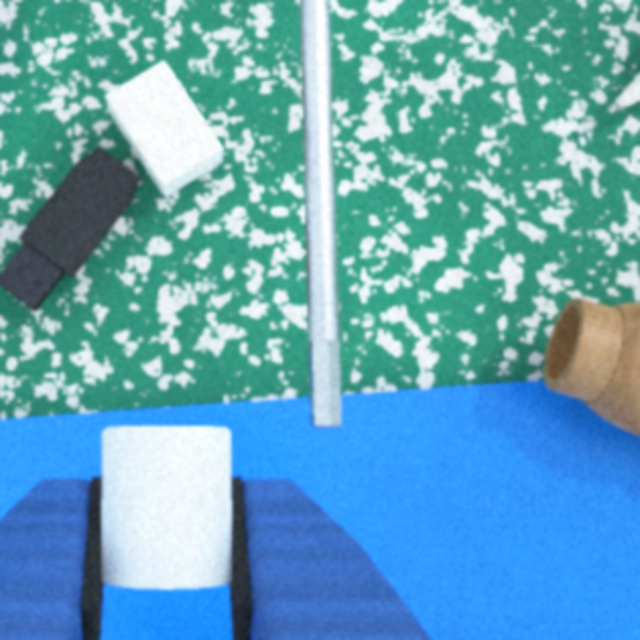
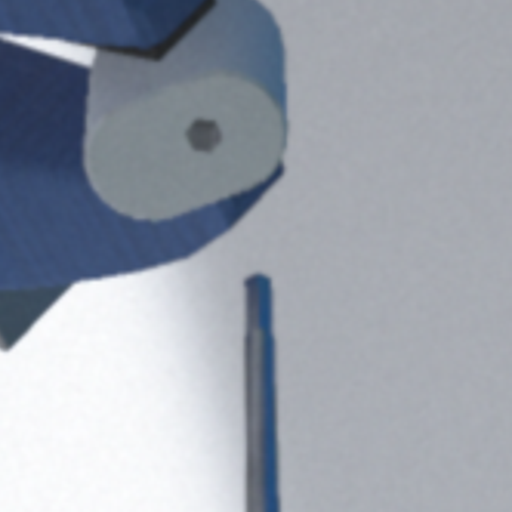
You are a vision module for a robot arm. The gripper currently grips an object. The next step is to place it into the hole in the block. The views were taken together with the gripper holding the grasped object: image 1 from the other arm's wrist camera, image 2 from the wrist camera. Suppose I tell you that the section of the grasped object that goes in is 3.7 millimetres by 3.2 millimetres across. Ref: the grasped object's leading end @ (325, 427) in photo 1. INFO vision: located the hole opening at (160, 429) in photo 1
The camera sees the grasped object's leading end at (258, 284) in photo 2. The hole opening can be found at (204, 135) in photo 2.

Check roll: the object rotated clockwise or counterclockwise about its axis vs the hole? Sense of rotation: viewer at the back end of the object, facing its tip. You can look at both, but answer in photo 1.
Clockwise
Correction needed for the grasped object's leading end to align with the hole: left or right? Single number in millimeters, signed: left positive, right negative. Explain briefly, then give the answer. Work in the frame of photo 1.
Tip at (325, 427), hole at (160, 429)
Gap along the axis ≈ 0.2 mm
Pushed straight in, it lands at (325, 429)
Its miss has a component of 165.7 px right
Scale that way ≈ 8.63 px/mm
Offset = 165.7 / 8.63 = 19.2 mm
Final answer: 19.2
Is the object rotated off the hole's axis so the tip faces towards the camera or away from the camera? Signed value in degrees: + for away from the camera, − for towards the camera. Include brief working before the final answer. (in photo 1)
Tip at (325, 427)
50 mm back along its center line: (315, 22)
If it were straight, that would be at (312, 23)
The difference has a component of 0.6 px towards the camera
At about 3.39 px/mm, that's 0.6 / 3.39 = 0.2 mm
Its back end leans asin(0.2 / 50) = 0° that way
Final answer: 0
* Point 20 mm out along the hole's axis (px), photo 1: (160, 261)
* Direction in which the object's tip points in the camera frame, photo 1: [-0.01, 0.98, -0.20]
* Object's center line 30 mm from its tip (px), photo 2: (261, 466)
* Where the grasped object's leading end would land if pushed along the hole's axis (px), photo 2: (258, 283)
